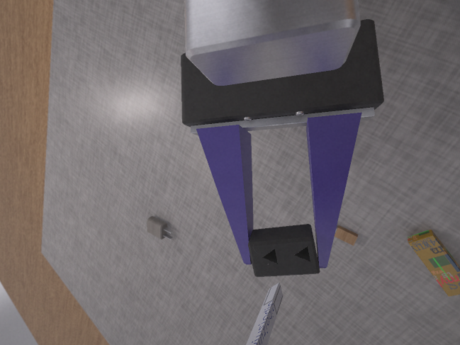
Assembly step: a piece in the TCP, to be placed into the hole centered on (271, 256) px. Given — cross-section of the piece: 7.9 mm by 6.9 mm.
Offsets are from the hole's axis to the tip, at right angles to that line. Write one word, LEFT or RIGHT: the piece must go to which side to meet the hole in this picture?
LEFT
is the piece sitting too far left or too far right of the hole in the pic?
too far right
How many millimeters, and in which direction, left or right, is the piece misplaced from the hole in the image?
4.7 mm, right
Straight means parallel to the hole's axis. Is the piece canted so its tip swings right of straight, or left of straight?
Right
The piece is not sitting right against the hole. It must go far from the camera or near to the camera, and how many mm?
Near to the camera, by 6.3 mm.
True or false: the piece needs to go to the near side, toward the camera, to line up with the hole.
True
